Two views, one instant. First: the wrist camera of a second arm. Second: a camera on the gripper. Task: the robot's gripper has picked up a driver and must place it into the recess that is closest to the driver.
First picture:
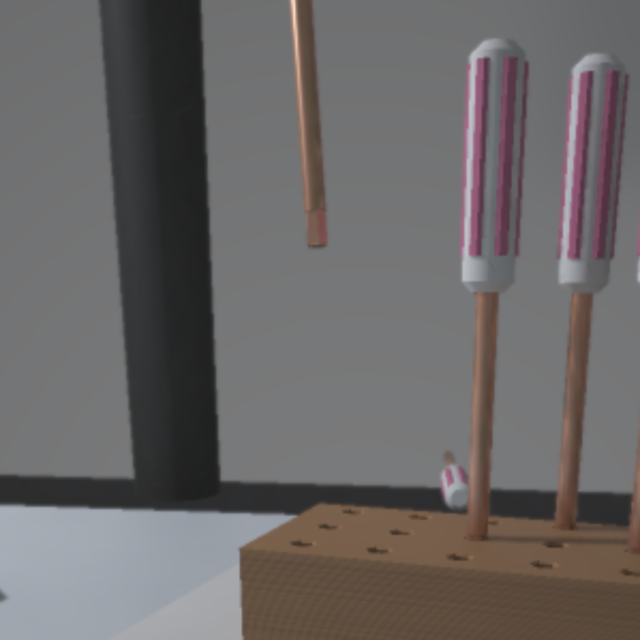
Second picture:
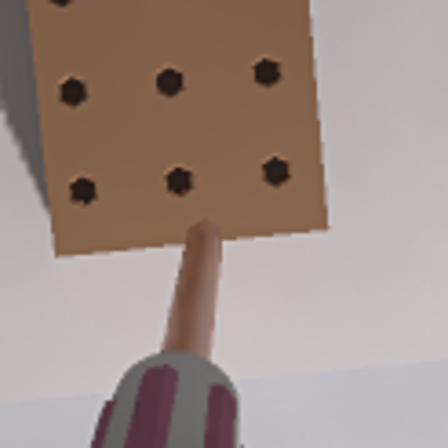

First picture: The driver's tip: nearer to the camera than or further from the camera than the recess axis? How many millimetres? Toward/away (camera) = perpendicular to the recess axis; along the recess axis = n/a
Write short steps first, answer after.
Tip at [317, 246], recess at [330, 526]
Gap along the axis ≈ 88.3 mm
Pushed straight in, it lands at [320, 525]
Its miss has a component of 0.8 px further from the camera
Scale that way ≈ 0.68 px/mm
Offset = 0.8 / 0.68 = 1.2 mm
So: further, 1.2 mm

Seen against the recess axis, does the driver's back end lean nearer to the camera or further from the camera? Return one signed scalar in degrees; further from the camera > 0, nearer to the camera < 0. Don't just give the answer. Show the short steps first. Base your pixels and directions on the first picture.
If it were straight, the driver would be seen about 93° from end-on
It's seen about 102° from end-on
Its back end leans 102 - 93 = 9° further from the camera, so its tip points nearer to the camera
So: 9

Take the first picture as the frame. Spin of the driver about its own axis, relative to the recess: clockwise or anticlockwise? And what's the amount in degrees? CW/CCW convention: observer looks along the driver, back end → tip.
Hard to tell from this view: probably between 17° clockwise and 15° anticlockwise. A closer look or another angle would help.
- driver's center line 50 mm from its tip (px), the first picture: [305, 71]
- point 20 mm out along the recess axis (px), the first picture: [329, 467]
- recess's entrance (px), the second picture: [179, 180]
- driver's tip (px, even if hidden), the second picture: [205, 236]
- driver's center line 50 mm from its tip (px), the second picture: [191, 319]
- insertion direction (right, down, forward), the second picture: [0.00, -0.09, 1.00]
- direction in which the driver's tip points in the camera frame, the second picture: [0.11, -0.21, 0.97]
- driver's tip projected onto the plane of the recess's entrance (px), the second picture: [180, 193]

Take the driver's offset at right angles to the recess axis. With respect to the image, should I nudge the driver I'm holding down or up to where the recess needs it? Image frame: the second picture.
up

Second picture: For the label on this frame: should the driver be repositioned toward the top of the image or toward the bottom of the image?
Top
